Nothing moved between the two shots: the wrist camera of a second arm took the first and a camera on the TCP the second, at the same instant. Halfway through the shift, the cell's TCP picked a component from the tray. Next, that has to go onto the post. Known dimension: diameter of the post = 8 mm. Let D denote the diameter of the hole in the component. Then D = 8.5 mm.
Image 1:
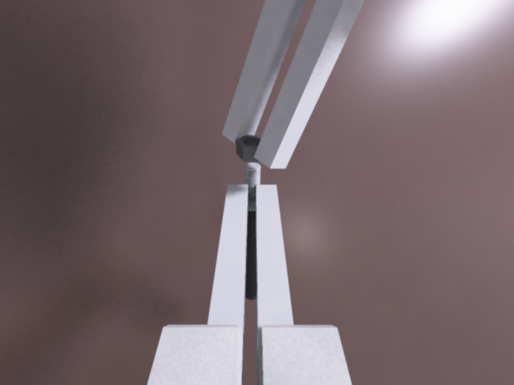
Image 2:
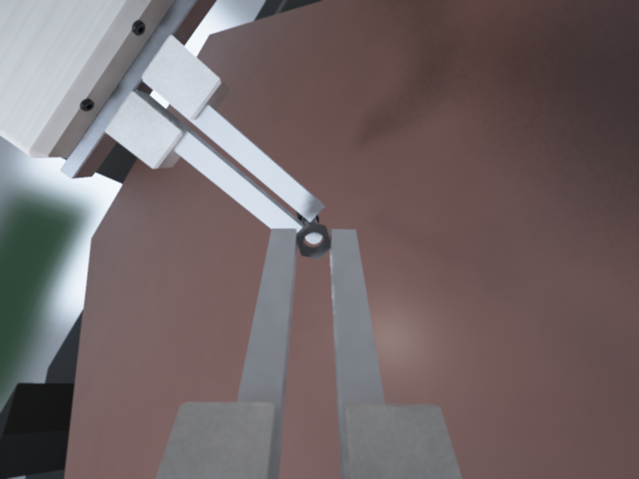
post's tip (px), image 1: (252, 166)
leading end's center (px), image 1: (252, 154)
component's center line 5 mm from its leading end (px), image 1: (252, 145)
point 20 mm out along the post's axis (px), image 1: (253, 126)
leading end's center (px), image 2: (313, 237)
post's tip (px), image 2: (314, 235)
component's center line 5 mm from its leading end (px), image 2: (313, 241)
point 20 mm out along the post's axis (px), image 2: (320, 251)
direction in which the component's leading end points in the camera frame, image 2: [-0.06, -0.30, 0.95]
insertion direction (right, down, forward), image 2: [-0.12, -0.30, 0.95]
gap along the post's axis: 7.1 mm
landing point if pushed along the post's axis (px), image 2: (311, 232)
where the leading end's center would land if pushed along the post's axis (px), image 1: (251, 168)
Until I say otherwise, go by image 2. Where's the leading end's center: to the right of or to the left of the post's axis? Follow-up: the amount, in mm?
left, 0.7 mm
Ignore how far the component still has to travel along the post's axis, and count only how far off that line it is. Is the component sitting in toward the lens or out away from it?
in
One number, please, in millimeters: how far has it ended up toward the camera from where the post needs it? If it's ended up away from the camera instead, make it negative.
+1.8 mm
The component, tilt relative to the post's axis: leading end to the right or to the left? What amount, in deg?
right, 2.9 deg
